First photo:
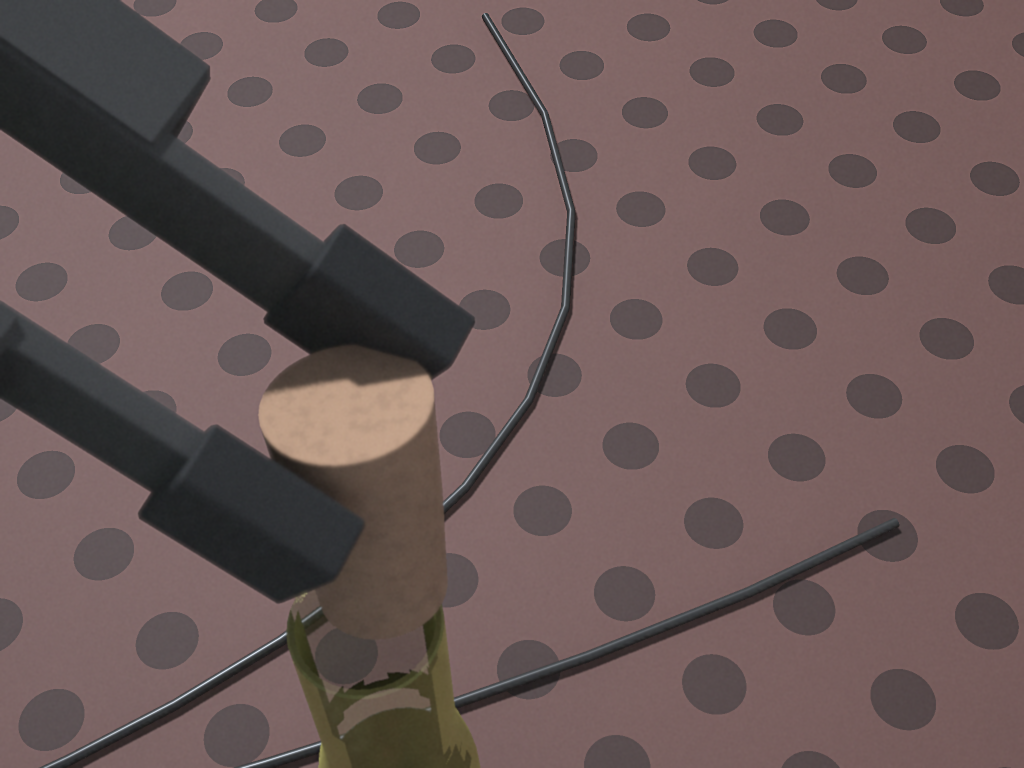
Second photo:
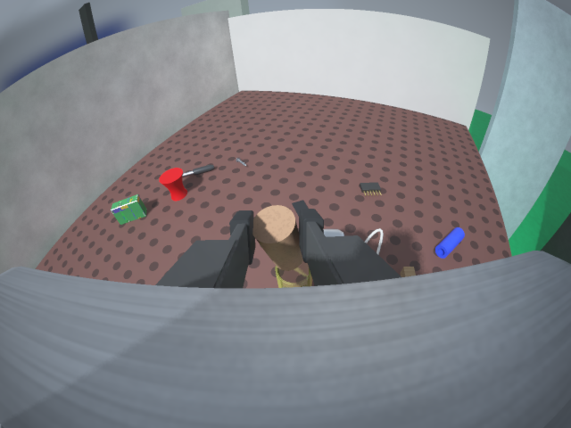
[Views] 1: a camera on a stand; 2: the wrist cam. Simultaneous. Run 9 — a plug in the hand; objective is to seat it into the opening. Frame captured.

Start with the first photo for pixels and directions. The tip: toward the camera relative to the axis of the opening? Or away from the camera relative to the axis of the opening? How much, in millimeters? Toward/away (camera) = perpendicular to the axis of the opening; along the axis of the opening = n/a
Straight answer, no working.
away, 0.4 mm

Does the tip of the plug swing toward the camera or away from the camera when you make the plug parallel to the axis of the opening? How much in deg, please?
away, 11°

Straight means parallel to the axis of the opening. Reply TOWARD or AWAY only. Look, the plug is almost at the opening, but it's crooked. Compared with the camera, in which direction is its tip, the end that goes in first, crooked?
TOWARD
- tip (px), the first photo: x=383, y=586
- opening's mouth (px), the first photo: x=365, y=623
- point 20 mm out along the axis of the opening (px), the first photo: x=351, y=561
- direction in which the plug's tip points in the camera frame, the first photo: [0.06, 0.74, 0.67]
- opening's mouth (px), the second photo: x=293, y=267
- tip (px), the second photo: x=288, y=256
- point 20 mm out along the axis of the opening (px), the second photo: x=292, y=250
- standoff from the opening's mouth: 9.7 mm
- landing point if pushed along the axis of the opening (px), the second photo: x=289, y=264
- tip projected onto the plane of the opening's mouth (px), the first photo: x=388, y=615

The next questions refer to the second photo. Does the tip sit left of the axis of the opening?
yes
